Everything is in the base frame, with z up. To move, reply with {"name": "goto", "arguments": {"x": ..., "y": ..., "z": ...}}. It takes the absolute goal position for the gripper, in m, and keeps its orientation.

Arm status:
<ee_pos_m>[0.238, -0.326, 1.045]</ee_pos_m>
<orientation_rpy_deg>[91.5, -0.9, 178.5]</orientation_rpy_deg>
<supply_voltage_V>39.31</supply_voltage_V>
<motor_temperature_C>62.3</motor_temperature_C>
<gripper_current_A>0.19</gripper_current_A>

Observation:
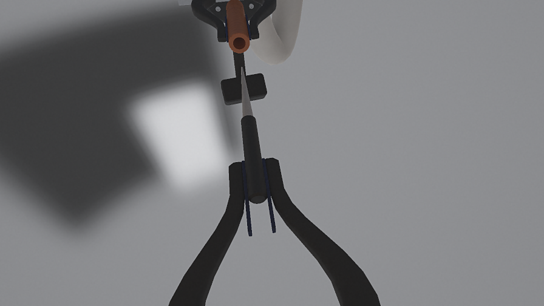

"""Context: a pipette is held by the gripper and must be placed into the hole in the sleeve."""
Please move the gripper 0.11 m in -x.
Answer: {"name": "goto", "arguments": {"x": 0.128, "y": -0.326, "z": 1.045}}
